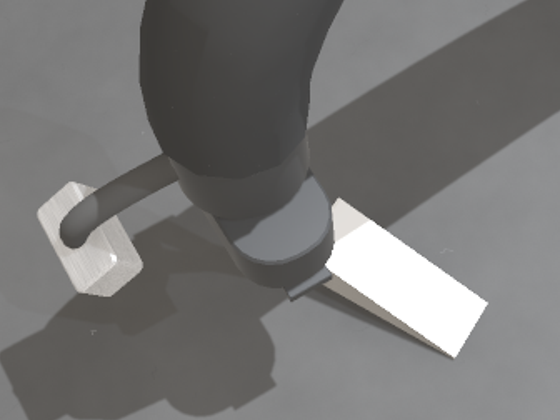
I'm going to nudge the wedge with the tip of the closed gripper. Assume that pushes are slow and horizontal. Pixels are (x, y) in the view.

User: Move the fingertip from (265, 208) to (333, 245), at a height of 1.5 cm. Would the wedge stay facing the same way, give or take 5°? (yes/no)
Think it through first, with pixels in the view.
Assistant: In the view, it goes mostly right.
The center of mass is at (375, 270).
The push's line passes through the center of mass.
Pushing right, through the center of mass, slides it with almost no turn.
Answer: yes
